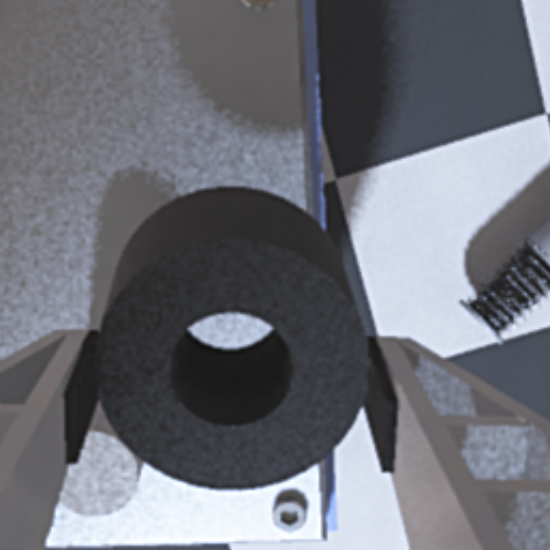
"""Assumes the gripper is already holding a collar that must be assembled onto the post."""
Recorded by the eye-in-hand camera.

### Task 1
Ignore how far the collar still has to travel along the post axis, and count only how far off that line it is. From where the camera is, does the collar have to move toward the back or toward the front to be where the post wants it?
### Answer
back
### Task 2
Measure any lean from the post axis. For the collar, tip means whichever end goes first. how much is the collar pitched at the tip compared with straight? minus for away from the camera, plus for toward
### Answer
+3°
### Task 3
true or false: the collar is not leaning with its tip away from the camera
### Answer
true
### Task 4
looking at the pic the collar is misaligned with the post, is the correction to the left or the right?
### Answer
to the left
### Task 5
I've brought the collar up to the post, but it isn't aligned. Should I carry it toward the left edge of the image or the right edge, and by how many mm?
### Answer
The left edge, 9.7 mm
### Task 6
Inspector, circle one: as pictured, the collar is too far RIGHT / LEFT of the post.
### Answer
Right
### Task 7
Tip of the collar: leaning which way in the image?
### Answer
Left
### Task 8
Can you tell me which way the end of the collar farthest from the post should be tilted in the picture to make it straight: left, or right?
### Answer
Left
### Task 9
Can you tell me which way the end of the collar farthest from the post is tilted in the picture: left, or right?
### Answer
Right
